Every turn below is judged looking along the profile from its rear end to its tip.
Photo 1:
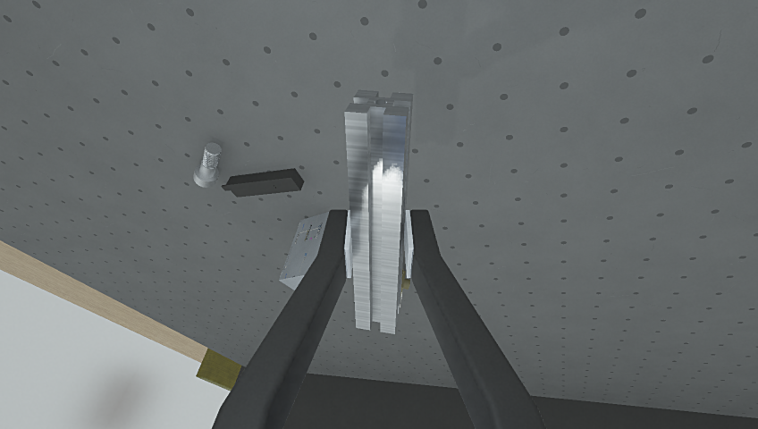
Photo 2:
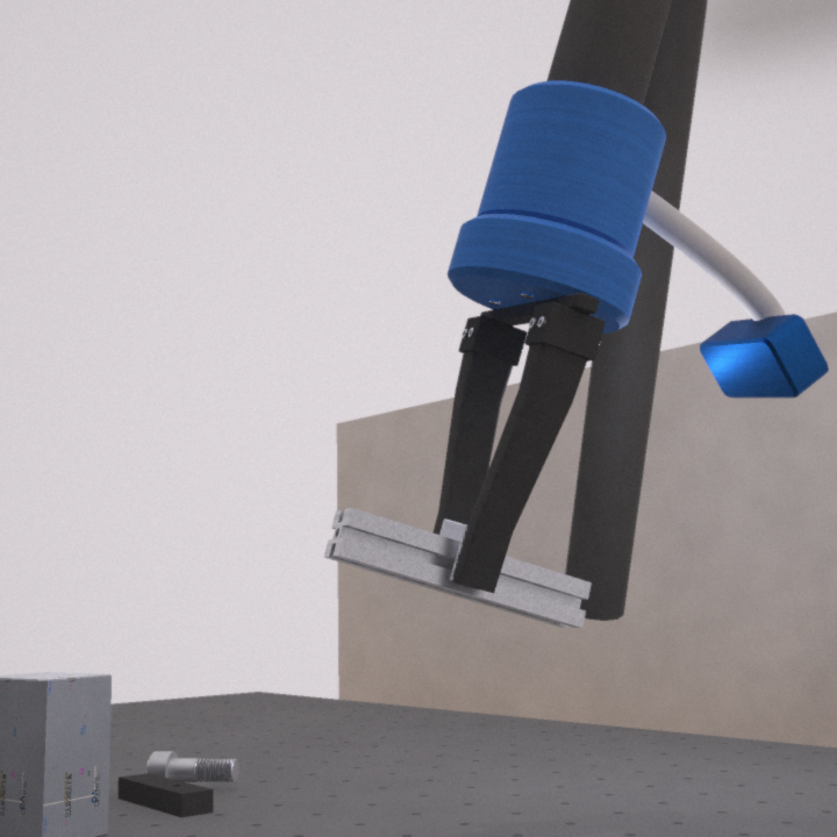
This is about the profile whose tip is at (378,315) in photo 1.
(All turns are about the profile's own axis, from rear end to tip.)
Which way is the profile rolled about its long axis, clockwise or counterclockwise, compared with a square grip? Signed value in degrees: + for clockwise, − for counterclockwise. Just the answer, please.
+10
